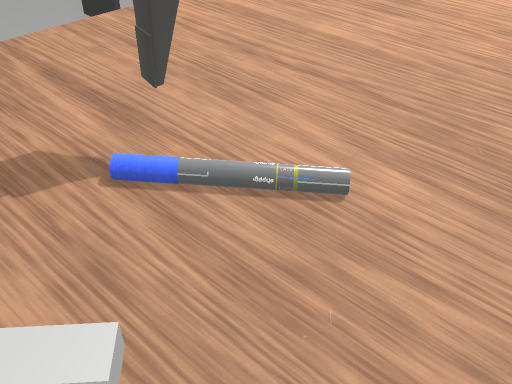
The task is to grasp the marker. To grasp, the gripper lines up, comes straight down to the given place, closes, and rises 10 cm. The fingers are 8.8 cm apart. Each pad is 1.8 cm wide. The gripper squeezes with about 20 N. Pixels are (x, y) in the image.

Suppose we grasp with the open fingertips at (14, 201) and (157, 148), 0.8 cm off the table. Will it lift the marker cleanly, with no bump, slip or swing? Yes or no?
No
